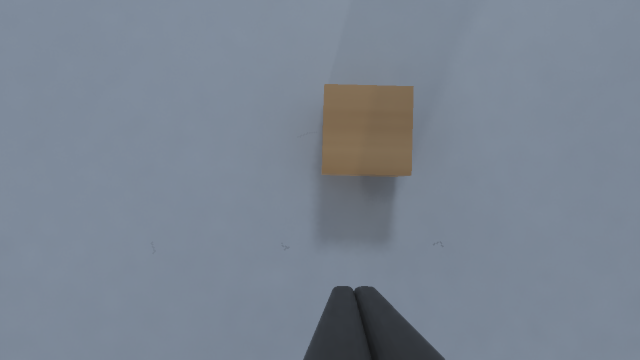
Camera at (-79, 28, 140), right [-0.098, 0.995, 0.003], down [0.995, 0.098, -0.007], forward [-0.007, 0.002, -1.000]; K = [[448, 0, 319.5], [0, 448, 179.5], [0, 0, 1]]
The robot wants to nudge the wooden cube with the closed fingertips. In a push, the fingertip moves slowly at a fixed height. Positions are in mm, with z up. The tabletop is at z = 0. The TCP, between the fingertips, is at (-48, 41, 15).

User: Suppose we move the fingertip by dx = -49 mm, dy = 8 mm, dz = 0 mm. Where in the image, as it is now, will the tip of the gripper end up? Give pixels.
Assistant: (398, 127)

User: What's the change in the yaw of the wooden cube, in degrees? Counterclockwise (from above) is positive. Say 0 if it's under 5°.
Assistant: 31
